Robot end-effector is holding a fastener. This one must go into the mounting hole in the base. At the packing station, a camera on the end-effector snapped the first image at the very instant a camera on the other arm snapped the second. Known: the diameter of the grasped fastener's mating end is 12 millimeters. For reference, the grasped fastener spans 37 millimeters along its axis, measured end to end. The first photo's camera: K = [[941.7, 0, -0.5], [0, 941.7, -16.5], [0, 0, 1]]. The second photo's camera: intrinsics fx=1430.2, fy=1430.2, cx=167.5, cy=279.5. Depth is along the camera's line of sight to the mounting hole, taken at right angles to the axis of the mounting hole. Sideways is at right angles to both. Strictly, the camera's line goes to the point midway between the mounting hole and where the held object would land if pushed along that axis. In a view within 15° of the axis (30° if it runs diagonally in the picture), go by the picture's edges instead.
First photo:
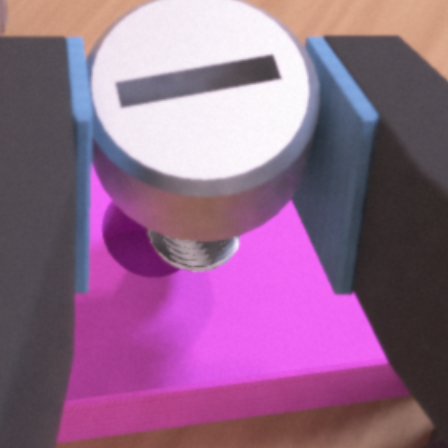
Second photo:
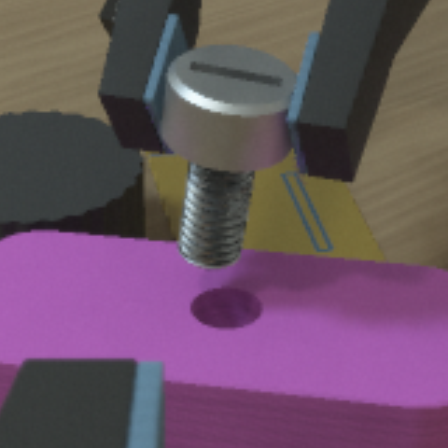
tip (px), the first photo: (193, 228)
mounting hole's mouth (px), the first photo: (149, 230)
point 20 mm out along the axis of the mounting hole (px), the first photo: (166, 168)
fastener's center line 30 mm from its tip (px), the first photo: (196, 115)
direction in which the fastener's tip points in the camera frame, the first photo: [0.15, 0.59, 0.79]
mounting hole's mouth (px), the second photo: (226, 307)
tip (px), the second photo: (209, 252)
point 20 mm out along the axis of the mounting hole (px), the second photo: (227, 214)
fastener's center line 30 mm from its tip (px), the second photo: (230, 110)
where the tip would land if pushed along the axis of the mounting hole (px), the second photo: (208, 294)
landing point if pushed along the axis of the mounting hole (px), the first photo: (184, 253)
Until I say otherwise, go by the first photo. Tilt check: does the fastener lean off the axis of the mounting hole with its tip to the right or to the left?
right
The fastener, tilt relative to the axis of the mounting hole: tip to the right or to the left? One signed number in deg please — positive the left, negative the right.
-7
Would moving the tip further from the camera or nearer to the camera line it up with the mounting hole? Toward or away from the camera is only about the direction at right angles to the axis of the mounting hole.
further
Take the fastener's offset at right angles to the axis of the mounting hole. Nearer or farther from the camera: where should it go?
farther
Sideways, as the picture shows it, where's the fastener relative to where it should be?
Too far right
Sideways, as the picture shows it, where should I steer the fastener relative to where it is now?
Further left
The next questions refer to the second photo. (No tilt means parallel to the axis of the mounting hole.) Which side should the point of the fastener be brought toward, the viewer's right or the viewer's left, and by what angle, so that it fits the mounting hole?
The viewer's right, 7°
